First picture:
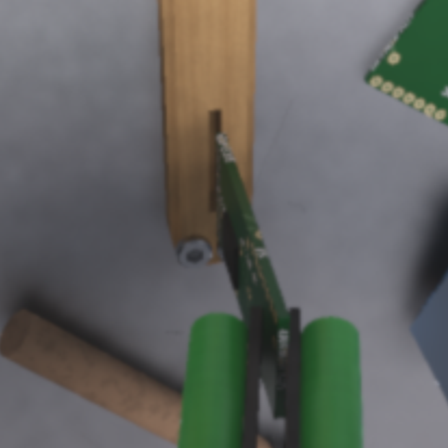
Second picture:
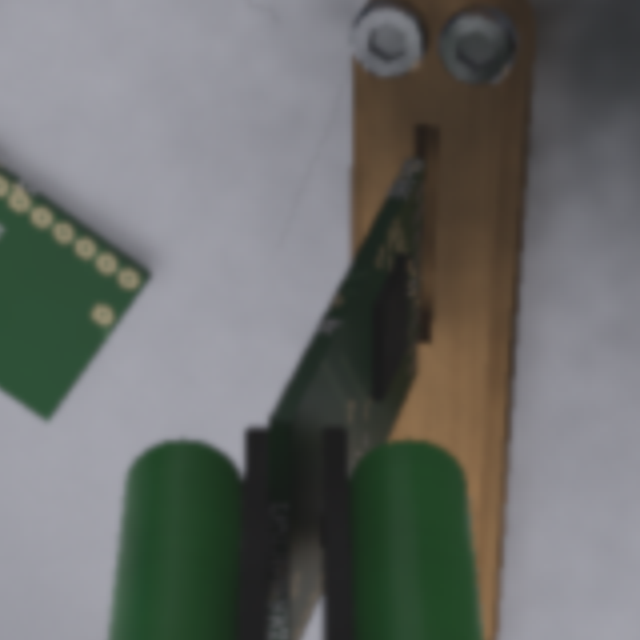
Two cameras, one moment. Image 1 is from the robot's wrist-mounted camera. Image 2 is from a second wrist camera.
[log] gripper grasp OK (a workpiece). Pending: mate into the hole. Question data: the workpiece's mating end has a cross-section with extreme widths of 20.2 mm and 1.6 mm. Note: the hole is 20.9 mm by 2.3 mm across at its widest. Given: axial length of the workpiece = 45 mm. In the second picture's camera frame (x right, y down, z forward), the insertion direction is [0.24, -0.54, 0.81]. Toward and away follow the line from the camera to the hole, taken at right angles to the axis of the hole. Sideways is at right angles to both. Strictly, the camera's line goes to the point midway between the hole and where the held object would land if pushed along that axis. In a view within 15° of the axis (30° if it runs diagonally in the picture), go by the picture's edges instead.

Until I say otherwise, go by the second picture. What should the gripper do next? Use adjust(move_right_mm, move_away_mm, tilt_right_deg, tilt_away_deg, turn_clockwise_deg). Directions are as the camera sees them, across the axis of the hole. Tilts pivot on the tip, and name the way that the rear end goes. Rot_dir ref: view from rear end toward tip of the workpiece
adjust(-0.3, 0.1, 0, 0, 0)

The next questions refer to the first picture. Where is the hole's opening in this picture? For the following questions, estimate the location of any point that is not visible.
(215, 162)

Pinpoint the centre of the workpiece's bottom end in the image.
(220, 184)

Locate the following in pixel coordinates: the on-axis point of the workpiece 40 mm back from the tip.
(274, 348)

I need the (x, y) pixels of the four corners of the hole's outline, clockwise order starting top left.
(208, 110), (222, 108), (222, 211), (209, 212)

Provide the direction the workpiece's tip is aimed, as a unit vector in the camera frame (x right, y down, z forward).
[-0.22, -0.69, 0.69]

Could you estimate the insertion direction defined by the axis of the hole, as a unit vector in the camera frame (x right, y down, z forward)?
[-0.21, -0.70, 0.69]

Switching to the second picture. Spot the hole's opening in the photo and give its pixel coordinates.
(423, 237)

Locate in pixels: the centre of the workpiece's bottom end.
(412, 268)

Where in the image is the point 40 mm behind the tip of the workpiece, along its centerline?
(295, 512)

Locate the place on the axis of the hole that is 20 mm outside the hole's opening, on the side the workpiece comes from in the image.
(373, 342)

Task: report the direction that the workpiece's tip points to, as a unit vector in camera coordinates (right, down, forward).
[0.25, -0.54, 0.81]

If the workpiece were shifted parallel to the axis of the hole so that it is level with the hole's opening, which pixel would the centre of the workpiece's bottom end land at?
(426, 237)

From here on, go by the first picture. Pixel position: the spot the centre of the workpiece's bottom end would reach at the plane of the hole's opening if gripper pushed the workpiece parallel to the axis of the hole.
(213, 162)
